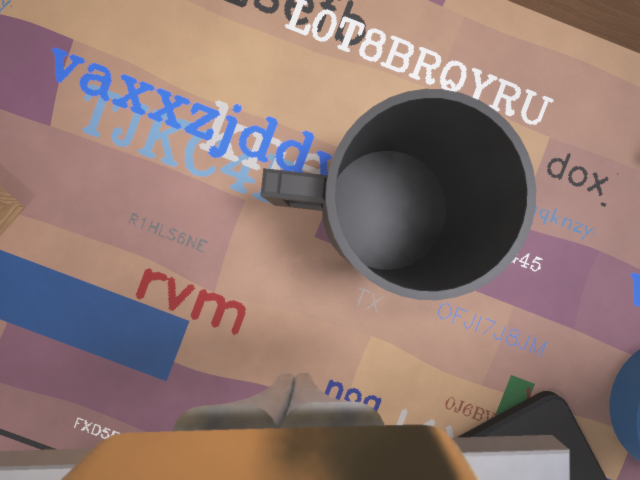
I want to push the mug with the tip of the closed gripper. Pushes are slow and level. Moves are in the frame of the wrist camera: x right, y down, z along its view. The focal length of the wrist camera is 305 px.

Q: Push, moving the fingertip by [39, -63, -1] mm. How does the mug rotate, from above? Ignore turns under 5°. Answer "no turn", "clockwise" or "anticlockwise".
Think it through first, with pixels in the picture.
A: The push goes from [295, 381] to [392, 226].
In the picture, it goes mostly up.
The center of mass is at [388, 205]. Projected to the push's height, it's at [412, 195].
The push's line passes through the center of mass.
Pushing up, through the center of mass, slides it with almost no turn.
Answer: no turn
